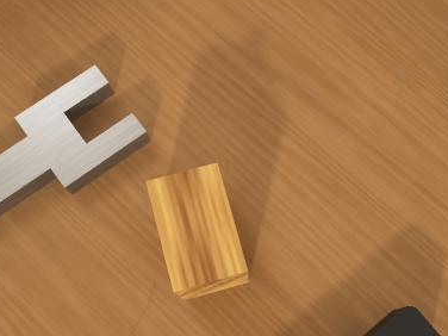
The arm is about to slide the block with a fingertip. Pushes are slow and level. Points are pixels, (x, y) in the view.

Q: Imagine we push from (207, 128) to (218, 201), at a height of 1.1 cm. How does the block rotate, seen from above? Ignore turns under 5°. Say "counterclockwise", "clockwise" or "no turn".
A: clockwise
